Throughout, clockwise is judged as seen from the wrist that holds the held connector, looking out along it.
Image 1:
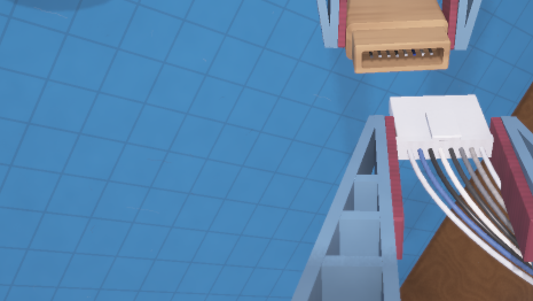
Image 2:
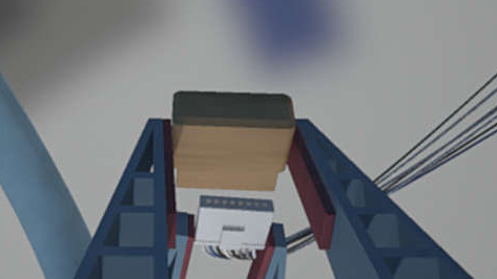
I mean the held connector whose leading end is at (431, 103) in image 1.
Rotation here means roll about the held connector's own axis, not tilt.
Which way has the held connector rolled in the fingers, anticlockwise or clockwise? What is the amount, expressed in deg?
0 degrees
